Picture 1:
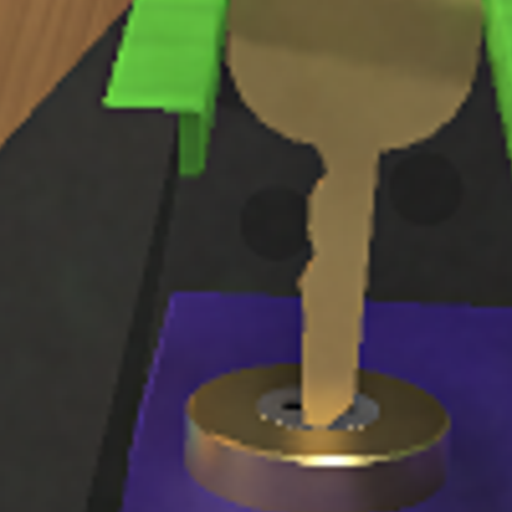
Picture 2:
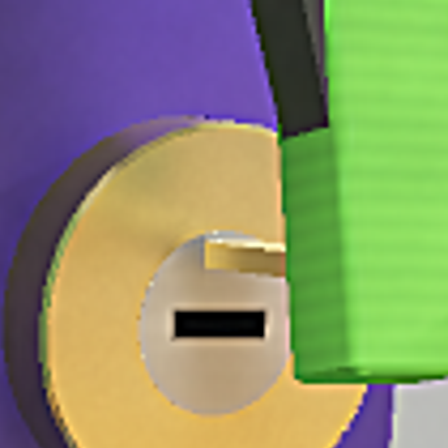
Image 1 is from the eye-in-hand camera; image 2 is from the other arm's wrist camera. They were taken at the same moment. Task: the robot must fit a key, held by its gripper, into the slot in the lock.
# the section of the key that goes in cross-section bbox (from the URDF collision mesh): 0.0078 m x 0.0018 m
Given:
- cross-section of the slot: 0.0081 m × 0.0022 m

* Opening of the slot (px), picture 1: [318, 407]
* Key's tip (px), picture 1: [315, 422]
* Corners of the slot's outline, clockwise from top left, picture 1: [283, 402], [354, 406], [354, 413], [282, 409]
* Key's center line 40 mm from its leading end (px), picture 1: [350, 64]
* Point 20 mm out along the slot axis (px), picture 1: [327, 230]
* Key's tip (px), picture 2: [230, 252]
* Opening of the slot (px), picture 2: [219, 323]
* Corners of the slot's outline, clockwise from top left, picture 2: [173, 308], [266, 309], [264, 338], [171, 338]
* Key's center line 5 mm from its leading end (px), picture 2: [265, 257]
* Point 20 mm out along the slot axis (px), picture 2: [374, 361]
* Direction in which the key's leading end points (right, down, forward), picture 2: [-0.49, -0.07, 0.87]
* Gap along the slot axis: 0.2 mm
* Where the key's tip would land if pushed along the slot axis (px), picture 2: [228, 252]
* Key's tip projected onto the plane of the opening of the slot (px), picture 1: [315, 425]
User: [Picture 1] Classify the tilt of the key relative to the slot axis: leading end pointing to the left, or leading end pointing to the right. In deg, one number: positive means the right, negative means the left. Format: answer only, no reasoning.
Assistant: -2.6
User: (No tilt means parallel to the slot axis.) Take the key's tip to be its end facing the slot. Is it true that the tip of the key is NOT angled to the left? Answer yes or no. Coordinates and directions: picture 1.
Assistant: no
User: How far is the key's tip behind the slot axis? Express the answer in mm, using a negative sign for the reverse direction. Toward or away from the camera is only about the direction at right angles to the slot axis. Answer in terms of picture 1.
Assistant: -5.3
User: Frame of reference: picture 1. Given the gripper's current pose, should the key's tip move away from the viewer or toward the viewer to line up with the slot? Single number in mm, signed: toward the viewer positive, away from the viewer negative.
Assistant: -5.3
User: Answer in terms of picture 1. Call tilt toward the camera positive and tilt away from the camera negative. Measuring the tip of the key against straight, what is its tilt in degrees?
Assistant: -2.8°
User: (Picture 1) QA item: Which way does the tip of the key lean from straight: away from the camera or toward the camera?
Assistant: The tip leans 2.8° away from the camera.
